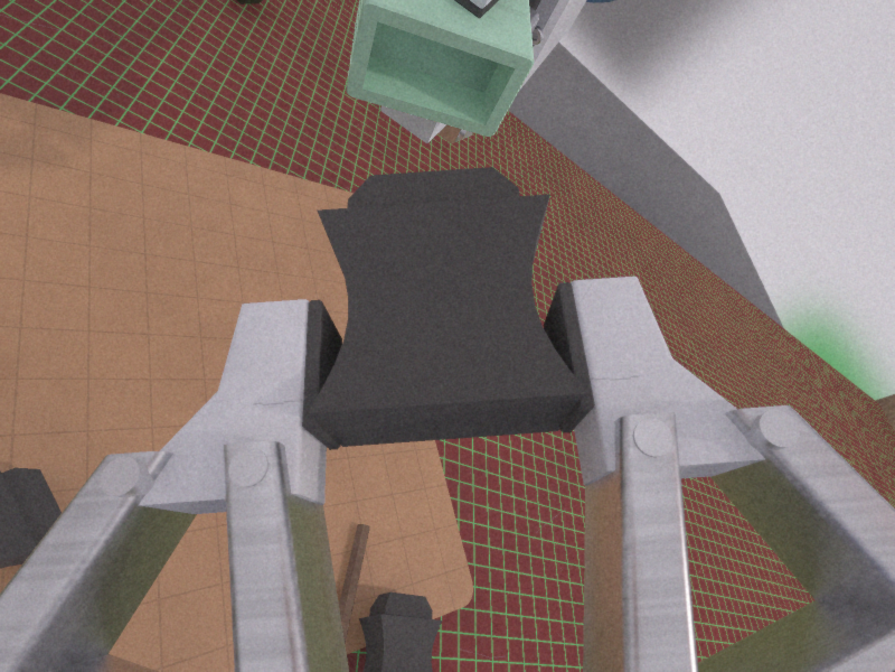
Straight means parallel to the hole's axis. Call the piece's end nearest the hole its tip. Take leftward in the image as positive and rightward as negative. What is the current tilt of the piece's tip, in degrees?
5°
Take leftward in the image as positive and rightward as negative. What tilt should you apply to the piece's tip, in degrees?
-5°
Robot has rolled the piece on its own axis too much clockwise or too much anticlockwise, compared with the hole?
anticlockwise
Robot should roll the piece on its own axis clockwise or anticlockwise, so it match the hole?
clockwise
